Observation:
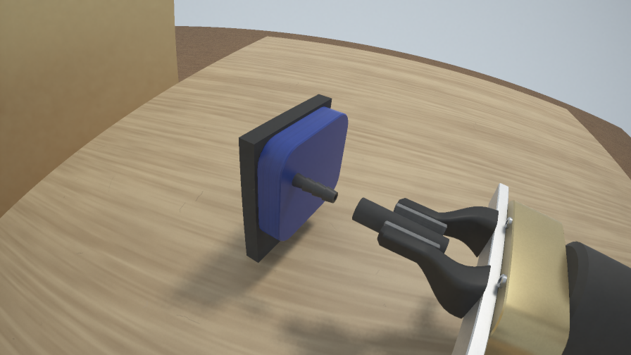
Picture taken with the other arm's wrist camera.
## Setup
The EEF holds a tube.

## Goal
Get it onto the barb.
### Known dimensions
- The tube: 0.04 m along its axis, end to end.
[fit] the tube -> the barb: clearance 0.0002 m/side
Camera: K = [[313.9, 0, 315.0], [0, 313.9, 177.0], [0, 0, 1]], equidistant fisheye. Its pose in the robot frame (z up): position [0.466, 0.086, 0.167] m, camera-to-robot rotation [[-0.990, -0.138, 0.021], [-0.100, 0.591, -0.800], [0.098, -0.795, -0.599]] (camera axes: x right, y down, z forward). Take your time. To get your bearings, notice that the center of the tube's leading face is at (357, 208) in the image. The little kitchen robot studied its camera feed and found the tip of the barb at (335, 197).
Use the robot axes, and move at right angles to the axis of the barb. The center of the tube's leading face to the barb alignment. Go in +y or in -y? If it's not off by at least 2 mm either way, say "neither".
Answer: neither

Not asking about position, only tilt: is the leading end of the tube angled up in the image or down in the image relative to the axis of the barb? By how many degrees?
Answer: 1 deg up

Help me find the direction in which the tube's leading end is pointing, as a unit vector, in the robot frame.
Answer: [0.91, -0.40, 0.07]

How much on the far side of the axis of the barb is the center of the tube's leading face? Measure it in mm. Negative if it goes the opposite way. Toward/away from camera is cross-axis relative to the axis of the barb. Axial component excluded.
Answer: 0.1

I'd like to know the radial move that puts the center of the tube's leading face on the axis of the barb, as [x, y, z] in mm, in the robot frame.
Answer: [0.0, 0.0, 0.1]

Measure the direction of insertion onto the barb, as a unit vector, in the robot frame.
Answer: [0.90, -0.44, 0.00]

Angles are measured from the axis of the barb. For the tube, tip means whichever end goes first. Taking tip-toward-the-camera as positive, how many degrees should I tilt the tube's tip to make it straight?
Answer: -4 degrees

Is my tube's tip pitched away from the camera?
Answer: No.

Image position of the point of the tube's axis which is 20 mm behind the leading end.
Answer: (400, 229)

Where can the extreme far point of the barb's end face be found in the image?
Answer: (336, 198)

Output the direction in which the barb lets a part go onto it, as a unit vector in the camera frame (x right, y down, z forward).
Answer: [-0.85, -0.38, 0.37]

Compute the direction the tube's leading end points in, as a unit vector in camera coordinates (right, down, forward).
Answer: [-0.86, -0.42, 0.30]

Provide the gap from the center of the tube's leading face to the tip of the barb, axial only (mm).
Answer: 10.8

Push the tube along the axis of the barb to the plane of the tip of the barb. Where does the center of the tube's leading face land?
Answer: (335, 198)

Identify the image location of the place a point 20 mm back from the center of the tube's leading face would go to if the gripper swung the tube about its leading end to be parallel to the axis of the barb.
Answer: (400, 228)
